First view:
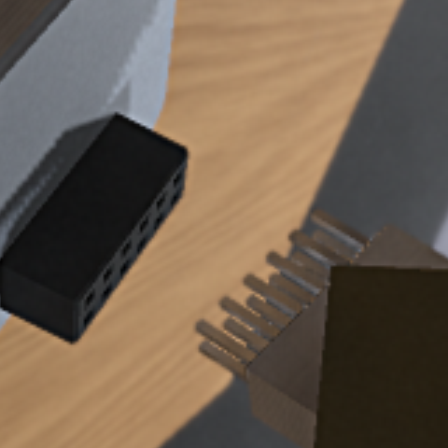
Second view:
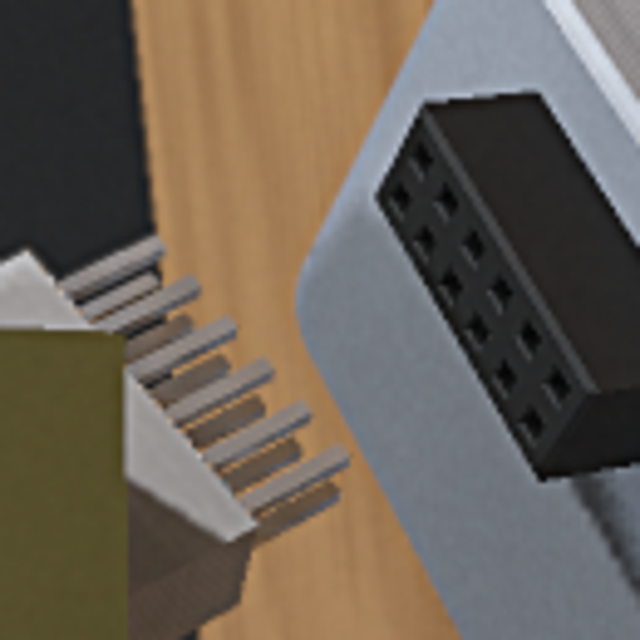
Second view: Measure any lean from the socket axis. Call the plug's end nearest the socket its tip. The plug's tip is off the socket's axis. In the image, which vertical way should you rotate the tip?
Down

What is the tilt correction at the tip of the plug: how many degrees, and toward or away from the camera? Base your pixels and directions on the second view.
2° away from the camera

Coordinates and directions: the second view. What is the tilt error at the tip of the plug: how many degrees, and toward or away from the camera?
2° toward the camera

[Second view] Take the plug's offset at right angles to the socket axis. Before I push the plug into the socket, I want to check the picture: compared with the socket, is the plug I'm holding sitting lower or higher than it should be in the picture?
lower

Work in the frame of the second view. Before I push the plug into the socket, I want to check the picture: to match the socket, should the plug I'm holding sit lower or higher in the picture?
higher

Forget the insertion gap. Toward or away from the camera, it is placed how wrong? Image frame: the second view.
Too far away from the camera

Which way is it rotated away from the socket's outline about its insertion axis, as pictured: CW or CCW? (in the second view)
CCW

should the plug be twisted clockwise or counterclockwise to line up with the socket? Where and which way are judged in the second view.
clockwise
